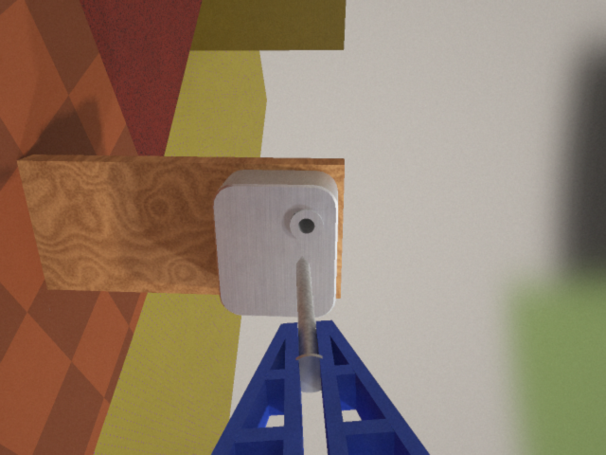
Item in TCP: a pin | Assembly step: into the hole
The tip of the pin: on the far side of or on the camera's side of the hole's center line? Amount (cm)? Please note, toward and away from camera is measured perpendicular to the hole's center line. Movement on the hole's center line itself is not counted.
Camera's side, 0.1 cm
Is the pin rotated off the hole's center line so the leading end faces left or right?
Left
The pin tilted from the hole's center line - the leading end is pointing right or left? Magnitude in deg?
Left, 5°
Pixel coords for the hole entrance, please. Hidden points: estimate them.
(306, 226)
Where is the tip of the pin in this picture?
(302, 257)
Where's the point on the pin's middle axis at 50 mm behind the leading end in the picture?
(307, 336)
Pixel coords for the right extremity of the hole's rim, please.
(314, 227)
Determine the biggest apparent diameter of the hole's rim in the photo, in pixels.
16 px
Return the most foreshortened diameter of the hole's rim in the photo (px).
15 px
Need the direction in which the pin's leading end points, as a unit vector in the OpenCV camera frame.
[-0.03, -0.37, 0.93]
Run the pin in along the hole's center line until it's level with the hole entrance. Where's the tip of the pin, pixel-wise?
(307, 224)
